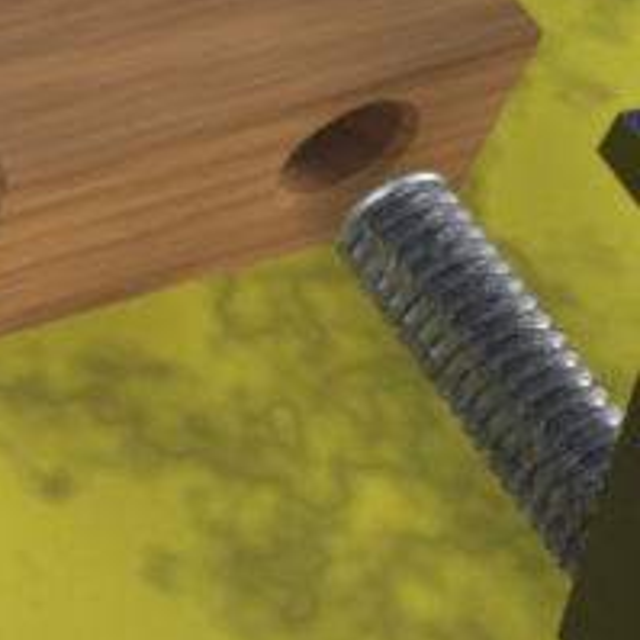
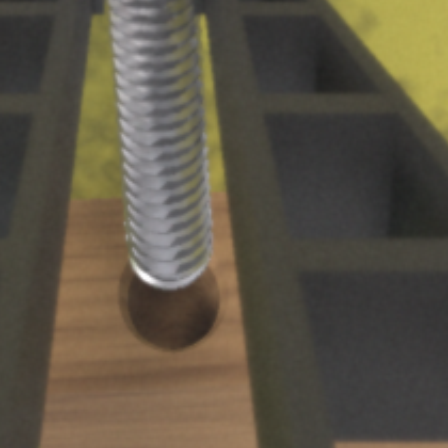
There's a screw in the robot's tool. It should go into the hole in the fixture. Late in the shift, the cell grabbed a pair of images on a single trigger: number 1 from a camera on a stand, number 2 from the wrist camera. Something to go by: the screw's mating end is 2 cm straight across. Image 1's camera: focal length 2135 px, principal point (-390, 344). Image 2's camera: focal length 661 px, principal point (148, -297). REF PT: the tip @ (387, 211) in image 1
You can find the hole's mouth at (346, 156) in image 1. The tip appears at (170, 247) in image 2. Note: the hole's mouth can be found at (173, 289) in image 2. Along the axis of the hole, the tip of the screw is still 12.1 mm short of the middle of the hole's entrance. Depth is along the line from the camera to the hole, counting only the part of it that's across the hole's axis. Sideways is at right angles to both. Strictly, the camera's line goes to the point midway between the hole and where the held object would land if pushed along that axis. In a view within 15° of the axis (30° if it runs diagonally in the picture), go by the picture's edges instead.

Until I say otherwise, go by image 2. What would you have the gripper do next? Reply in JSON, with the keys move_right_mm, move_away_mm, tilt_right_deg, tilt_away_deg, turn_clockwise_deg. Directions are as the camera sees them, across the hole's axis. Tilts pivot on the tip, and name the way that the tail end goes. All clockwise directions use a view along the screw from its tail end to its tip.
{"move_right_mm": 0.0, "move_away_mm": 0.3, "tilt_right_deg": 0, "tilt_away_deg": 0, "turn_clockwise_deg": 0}
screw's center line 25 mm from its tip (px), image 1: (476, 333)
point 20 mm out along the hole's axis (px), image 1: (414, 249)
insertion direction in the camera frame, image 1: [-0.34, -0.77, 0.54]
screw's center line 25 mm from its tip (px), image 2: (163, 152)
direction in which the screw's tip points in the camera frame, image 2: [0.06, 0.98, 0.18]
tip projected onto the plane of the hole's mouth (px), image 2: (173, 290)
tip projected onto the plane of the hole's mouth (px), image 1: (347, 155)

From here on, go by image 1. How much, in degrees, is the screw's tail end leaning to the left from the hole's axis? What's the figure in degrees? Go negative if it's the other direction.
0
